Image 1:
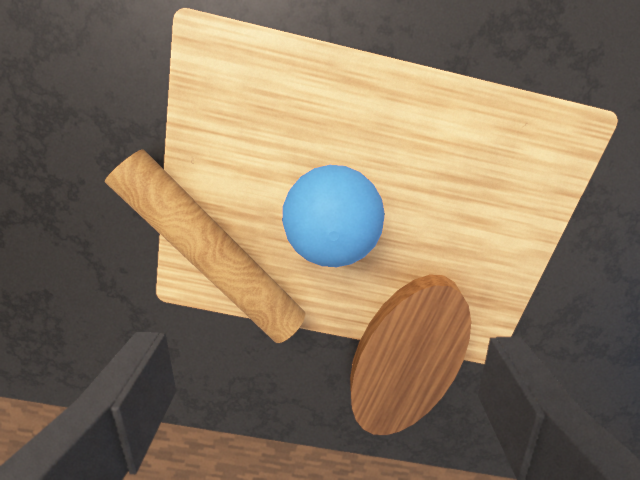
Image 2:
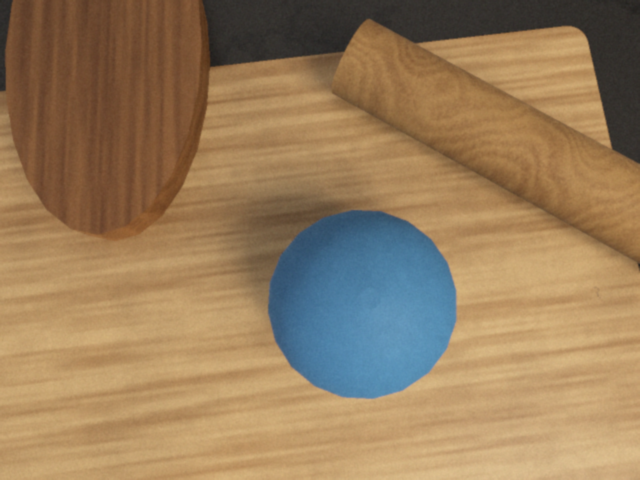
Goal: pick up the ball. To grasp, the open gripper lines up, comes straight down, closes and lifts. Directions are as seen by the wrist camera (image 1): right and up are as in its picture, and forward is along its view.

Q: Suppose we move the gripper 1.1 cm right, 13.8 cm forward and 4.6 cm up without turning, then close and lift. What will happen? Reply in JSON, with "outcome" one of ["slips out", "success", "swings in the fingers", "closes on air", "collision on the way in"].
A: {"outcome": "success"}
